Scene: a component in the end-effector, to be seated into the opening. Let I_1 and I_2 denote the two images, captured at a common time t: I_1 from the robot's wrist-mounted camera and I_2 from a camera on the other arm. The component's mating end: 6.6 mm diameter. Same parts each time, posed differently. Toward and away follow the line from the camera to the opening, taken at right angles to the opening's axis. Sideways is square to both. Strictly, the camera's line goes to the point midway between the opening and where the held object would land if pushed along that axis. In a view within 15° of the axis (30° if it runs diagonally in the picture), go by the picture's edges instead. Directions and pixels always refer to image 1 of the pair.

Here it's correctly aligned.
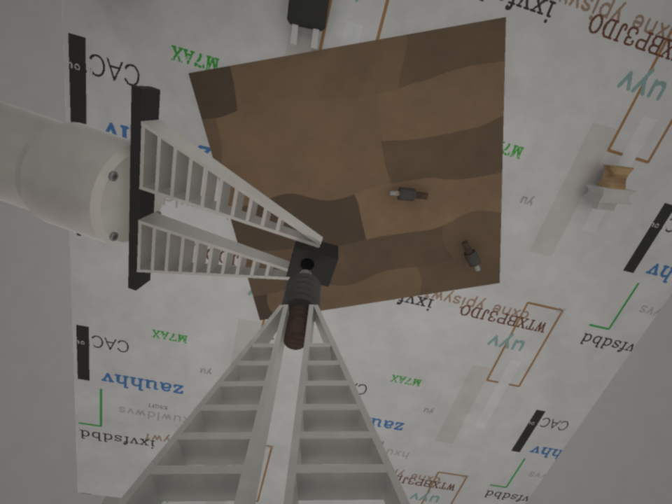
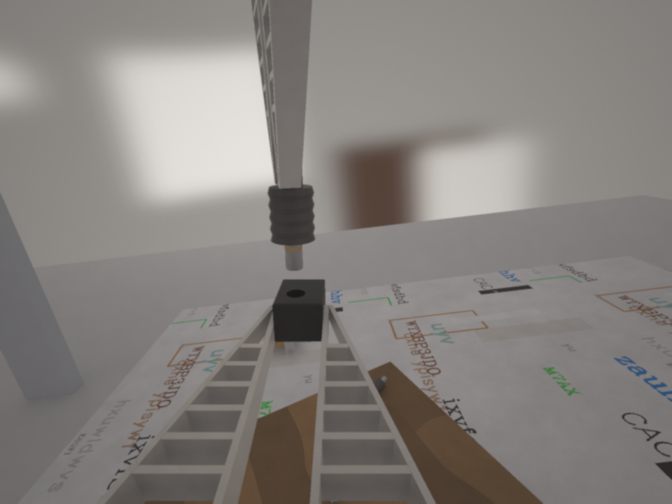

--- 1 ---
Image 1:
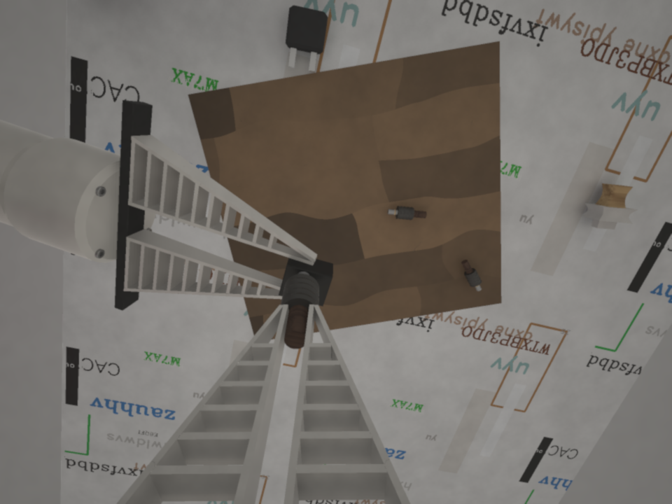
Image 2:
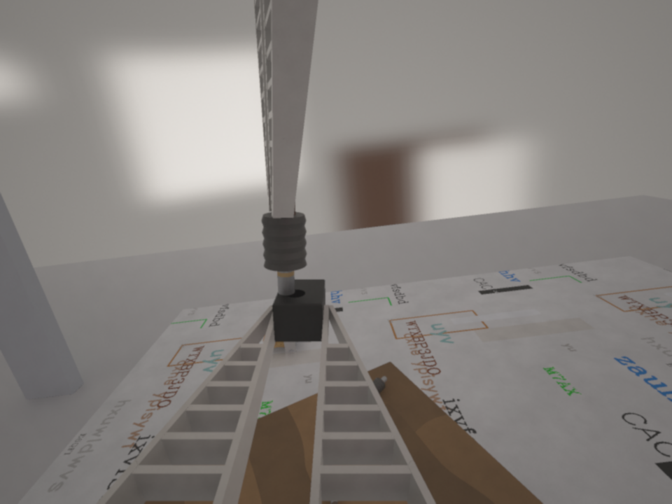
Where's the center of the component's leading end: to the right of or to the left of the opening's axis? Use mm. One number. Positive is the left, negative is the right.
-0.9
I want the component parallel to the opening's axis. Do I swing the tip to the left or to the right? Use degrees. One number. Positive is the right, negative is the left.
+2
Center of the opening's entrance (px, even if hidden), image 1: x=300, y=282

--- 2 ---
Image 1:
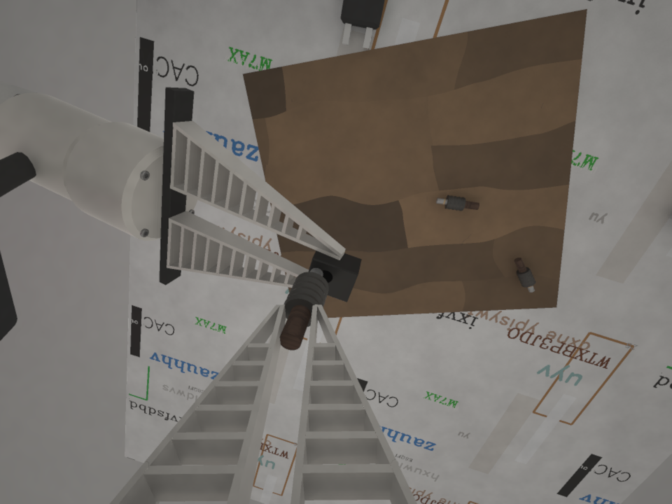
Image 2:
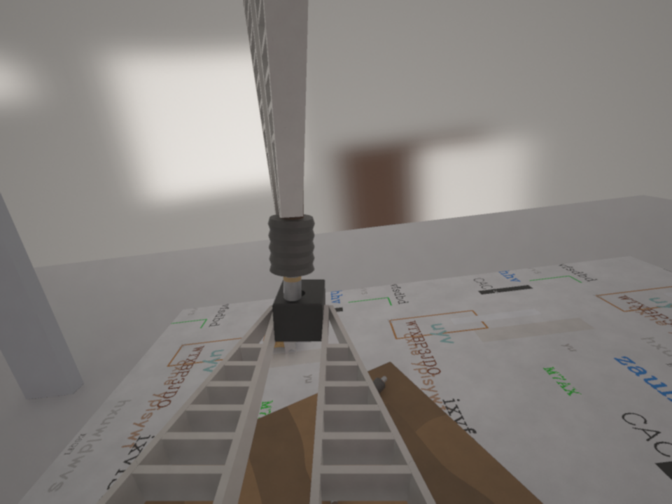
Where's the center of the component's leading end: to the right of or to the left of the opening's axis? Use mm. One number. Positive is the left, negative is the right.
+4.7
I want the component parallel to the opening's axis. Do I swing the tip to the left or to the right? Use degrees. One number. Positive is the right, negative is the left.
+1
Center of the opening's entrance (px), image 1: x=325, y=276

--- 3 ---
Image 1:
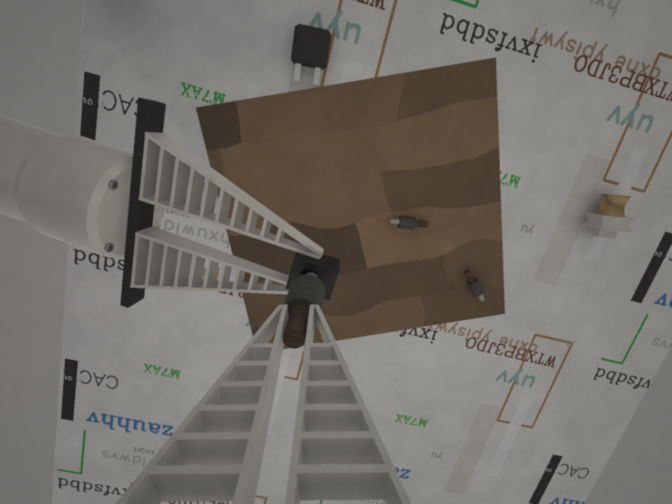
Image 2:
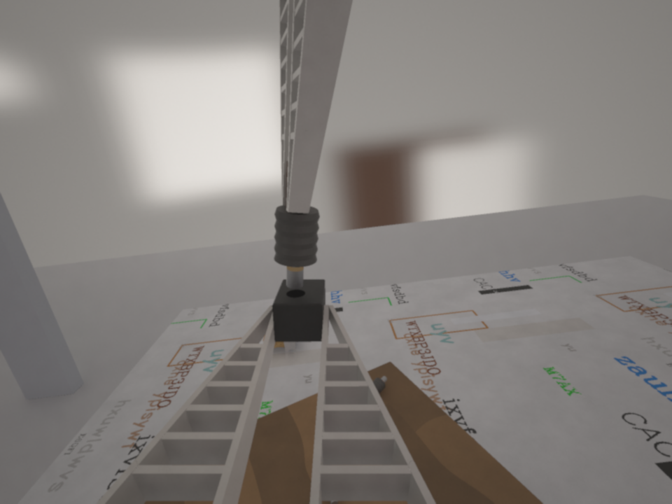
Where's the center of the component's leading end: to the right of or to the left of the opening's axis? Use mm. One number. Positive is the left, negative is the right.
-2.1
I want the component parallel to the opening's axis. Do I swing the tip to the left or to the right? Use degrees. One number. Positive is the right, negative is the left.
-3
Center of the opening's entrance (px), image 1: x=307, y=275

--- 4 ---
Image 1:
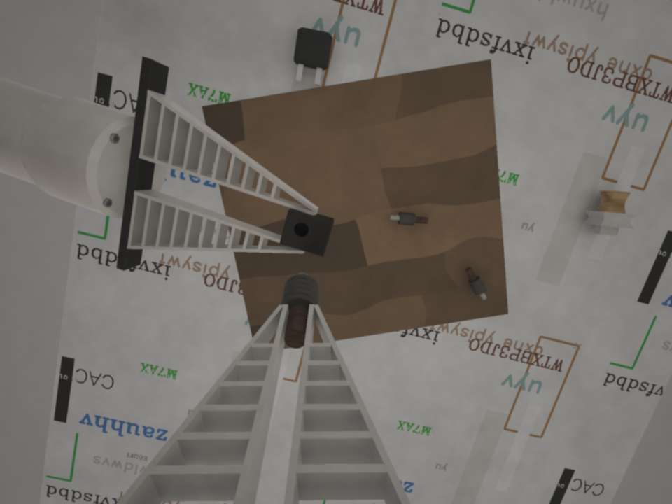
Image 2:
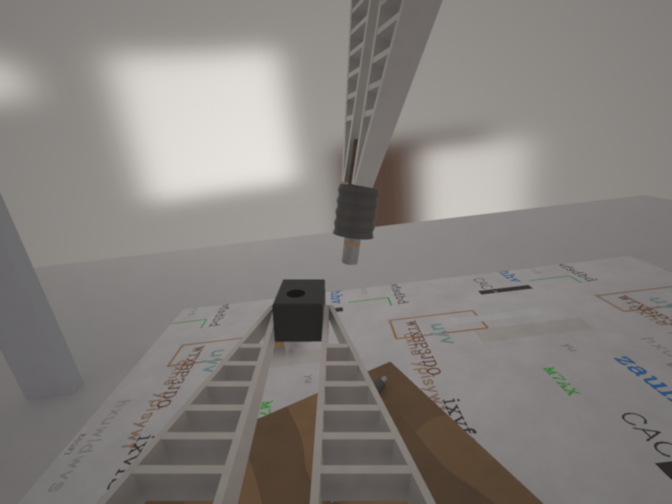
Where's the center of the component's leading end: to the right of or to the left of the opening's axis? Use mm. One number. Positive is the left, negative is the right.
-9.9
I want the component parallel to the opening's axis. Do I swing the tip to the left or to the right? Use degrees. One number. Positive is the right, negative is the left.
+6
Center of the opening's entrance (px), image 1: x=301, y=229

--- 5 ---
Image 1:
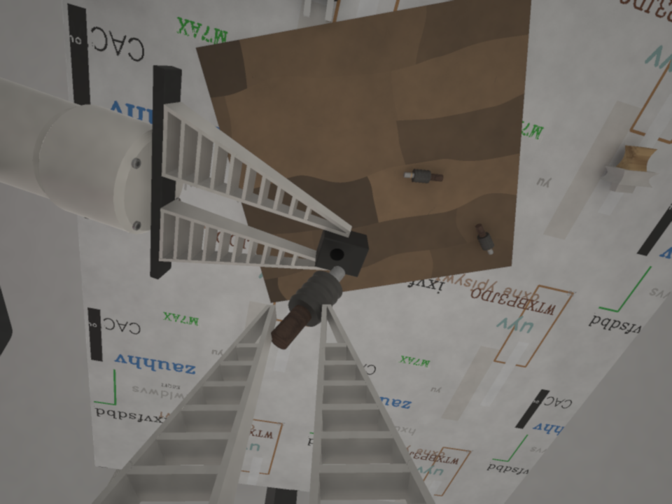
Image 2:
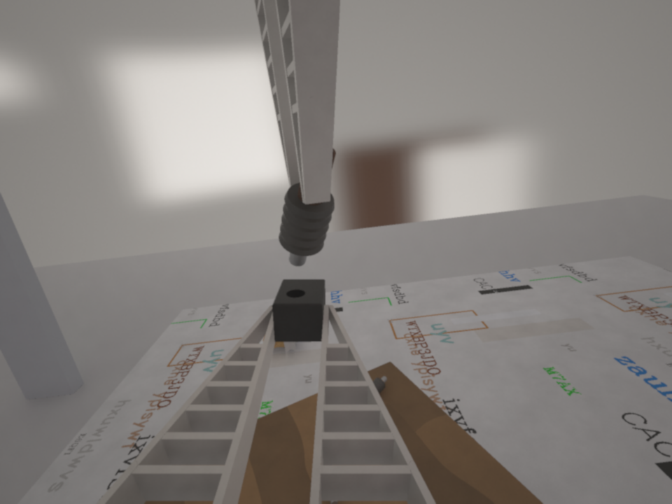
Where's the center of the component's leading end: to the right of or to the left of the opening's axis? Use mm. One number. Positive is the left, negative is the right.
-1.1
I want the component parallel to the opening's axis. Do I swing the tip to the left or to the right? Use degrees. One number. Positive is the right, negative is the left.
-30
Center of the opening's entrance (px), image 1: x=337, y=254
